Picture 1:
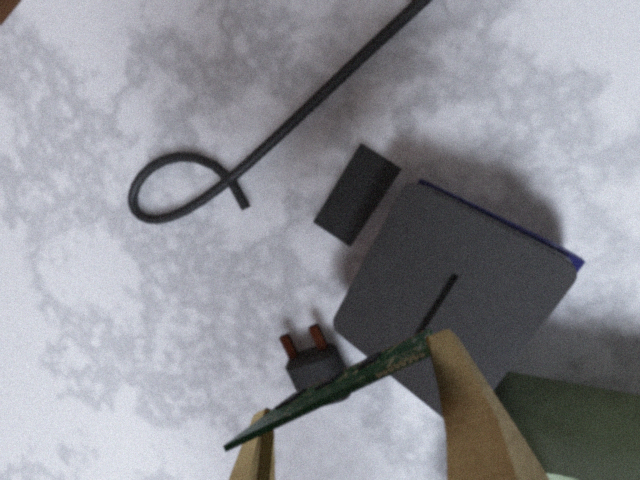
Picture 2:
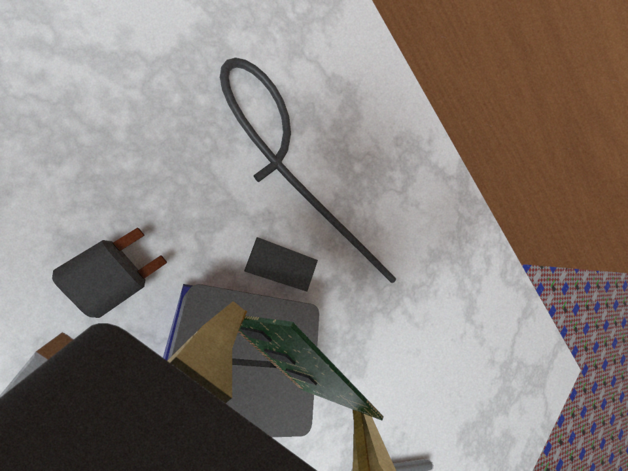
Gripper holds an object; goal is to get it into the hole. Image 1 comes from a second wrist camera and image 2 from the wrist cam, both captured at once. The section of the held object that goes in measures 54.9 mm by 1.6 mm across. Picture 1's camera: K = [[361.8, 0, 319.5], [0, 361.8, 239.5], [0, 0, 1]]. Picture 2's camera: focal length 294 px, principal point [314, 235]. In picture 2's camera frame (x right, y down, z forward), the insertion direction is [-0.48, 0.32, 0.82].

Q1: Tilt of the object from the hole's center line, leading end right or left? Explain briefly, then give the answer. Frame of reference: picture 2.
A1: Leading end at [264, 354]
30 mm back along its center line: [311, 367]
If it were straight, that would be at [294, 355]
The difference has a component of 19.3 px right
At about 2.56 px/mm, that's 19.3 / 2.56 = 7.5 mm
Its tail end leans asin(7.5 / 30) = 14° that way, so its leading end points left
Answer: left
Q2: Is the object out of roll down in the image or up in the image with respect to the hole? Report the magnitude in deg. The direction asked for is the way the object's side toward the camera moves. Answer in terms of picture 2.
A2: up, 29 degrees
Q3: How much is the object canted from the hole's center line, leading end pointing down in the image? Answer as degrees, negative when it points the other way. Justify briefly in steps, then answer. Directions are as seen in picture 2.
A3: Leading end at [264, 354]
30 mm back along its center line: [311, 367]
If it were straight, that would be at [294, 355]
The difference has a component of 12.9 px down in the image
At about 3.11 px/mm, that's 12.9 / 3.11 = 4.1 mm
Its tail end leans asin(4.1 / 30) = 8° that way, so its leading end points up in the image
Answer: -8
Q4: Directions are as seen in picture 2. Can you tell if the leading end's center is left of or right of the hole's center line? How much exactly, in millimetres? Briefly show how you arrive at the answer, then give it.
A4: Leading end at [264, 354], hole at [233, 361]
Gap along the axis ≈ 60.9 mm
Pushed straight in, it lands at [230, 352]
Its miss has a component of 4.0 px left
Scale that way ≈ 1.68 px/mm
Offset = 4.0 / 1.68 = 2.4 mm
Answer: left, 2.4 mm
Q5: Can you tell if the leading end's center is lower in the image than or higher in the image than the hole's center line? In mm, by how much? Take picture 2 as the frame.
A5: higher, 4.9 mm
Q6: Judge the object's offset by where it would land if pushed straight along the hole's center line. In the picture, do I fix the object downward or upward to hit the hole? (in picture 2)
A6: Fix it downward in the picture.
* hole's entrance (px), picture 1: [424, 323]
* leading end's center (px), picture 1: [359, 364]
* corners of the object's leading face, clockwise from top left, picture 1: [294, 393], [428, 328], [430, 332], [295, 397]
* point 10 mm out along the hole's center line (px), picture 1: [418, 328]
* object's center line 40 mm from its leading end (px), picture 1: [324, 398]
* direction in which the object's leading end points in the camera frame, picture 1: [0.31, 0.12, 0.94]
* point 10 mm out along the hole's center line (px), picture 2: [238, 362]
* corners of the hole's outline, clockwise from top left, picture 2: [183, 354], [278, 362], [277, 368], [182, 361]
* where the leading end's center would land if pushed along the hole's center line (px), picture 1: [413, 322]
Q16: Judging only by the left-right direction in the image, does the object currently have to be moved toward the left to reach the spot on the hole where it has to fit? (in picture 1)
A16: No
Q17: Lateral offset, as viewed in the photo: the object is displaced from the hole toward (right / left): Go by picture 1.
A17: Left
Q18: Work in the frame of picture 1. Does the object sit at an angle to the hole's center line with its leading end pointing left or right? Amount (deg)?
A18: left, 13 degrees
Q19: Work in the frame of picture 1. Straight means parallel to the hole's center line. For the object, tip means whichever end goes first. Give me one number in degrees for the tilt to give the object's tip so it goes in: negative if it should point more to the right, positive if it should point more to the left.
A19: -13°
